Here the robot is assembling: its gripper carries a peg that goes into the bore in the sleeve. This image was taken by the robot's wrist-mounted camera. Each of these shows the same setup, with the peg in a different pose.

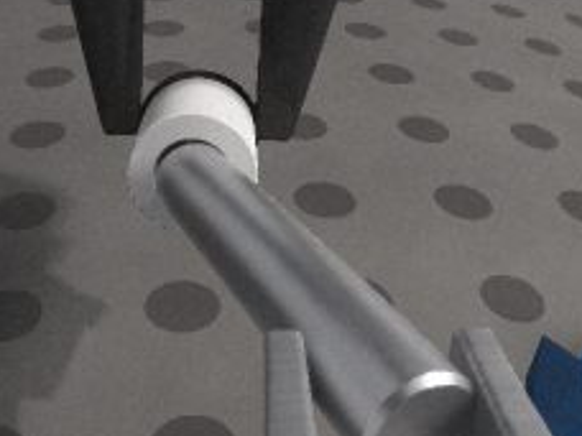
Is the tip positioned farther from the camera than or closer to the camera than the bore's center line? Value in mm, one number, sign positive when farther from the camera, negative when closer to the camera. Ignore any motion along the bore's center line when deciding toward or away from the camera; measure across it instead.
-0.1

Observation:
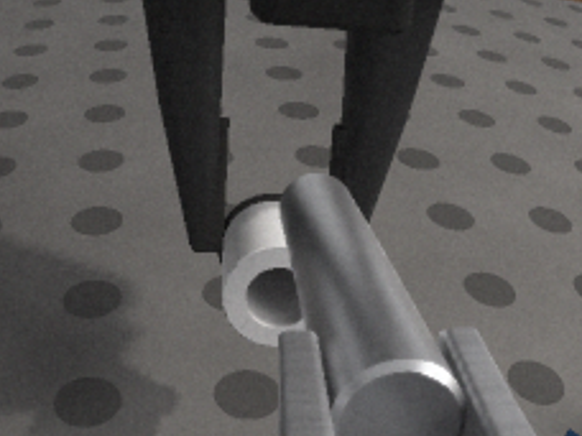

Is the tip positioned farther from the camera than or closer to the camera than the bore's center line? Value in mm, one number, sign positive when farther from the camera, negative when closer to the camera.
-24.3

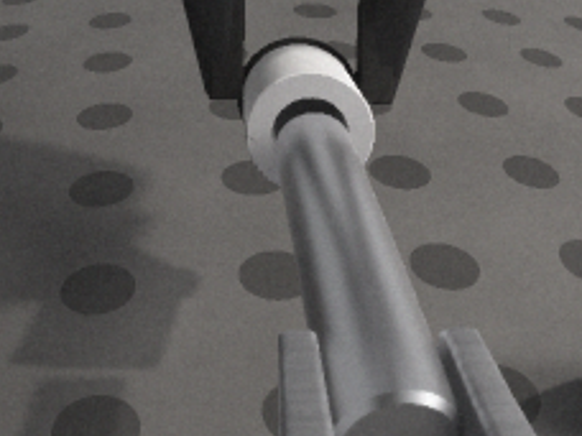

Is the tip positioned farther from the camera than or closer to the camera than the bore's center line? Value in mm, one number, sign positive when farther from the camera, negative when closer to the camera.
1.6

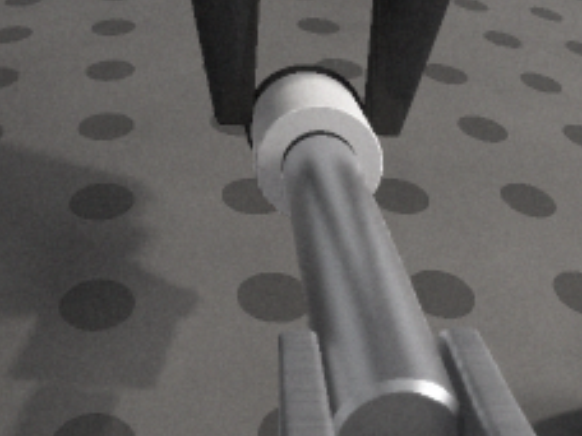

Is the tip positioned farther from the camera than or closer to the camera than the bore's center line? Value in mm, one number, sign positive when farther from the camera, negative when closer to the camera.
0.0

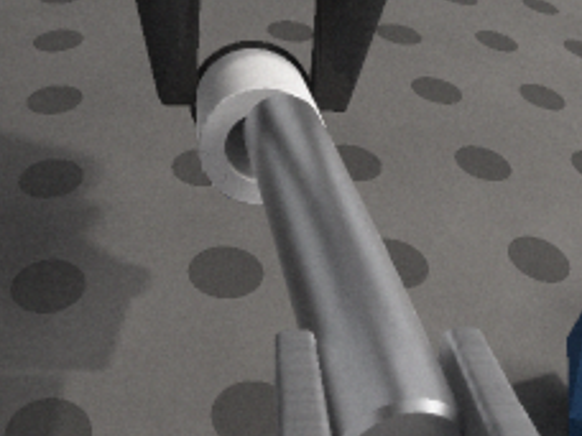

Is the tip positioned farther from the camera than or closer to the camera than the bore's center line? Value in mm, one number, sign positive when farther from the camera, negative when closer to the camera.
-4.3
